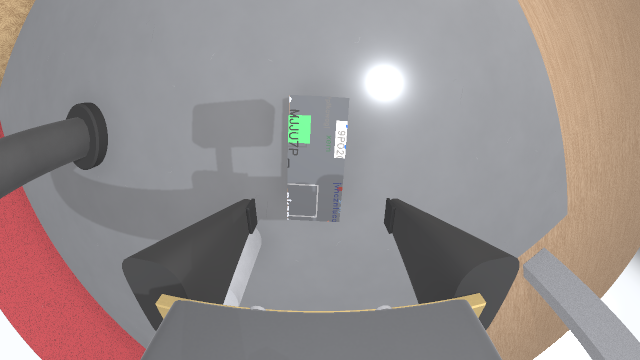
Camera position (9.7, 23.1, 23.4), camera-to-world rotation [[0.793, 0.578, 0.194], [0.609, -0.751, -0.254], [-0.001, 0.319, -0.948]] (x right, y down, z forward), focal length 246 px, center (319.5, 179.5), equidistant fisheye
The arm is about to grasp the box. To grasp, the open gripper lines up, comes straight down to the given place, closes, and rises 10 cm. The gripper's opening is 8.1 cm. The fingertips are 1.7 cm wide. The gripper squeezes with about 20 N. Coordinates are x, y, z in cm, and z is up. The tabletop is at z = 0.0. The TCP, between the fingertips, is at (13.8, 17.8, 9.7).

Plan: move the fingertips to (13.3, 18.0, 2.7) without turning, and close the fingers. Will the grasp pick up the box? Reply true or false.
true

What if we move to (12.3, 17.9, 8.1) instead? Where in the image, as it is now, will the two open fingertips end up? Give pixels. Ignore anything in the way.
(244, 187) and (364, 186)

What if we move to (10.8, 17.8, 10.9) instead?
(210, 190) and (351, 190)

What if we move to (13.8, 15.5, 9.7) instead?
(239, 234) and (361, 235)

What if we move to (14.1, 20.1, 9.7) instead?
(280, 187) and (412, 186)
